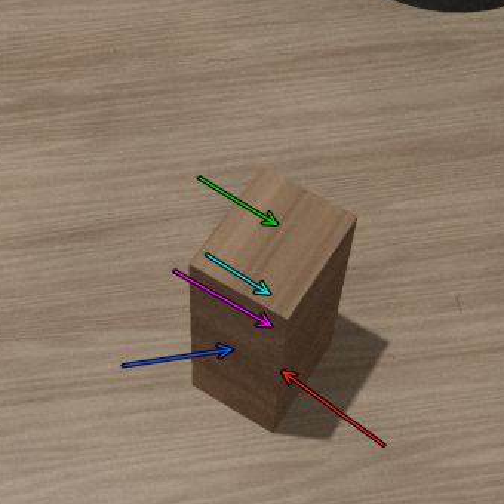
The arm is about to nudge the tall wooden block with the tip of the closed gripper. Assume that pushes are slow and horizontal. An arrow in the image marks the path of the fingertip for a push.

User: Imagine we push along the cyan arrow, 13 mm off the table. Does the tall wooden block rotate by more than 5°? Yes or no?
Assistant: Yes
